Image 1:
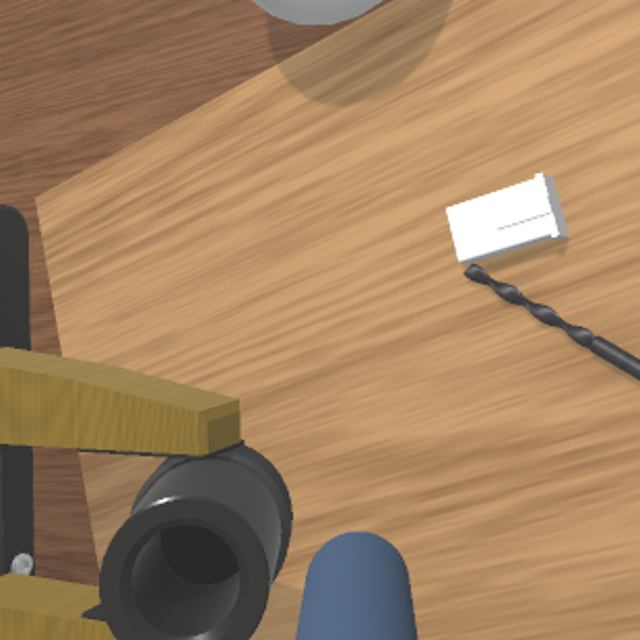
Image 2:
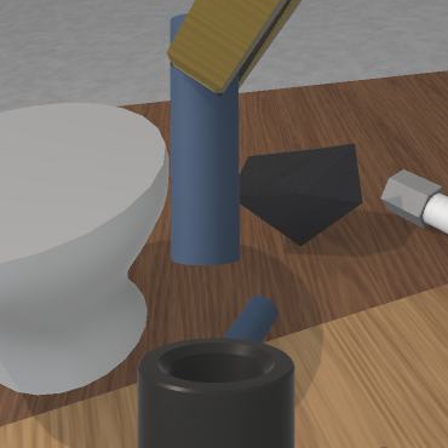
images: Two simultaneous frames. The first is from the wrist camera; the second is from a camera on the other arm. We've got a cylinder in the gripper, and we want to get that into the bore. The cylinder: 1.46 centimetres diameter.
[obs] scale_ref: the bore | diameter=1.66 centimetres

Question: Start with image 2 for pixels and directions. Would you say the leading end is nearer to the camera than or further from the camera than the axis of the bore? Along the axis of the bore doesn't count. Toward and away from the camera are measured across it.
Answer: further

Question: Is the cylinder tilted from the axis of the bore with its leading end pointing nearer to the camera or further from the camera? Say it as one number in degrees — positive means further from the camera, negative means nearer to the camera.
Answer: 1

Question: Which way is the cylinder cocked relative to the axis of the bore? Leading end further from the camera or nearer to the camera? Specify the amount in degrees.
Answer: 1 degree further
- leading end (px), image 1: (357, 585)
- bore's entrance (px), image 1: (184, 584)
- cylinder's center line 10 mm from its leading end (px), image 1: (357, 612)
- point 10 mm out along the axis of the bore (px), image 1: (171, 609)
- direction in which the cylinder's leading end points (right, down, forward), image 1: [-0.02, 0.11, 0.99]
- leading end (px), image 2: (205, 259)
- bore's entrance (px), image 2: (216, 360)
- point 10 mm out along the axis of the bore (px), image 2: (216, 300)
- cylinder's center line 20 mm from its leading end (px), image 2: (205, 165)
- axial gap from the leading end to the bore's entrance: 12.6 mm
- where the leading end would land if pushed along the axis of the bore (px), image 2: (205, 318)
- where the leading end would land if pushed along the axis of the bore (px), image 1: (356, 555)
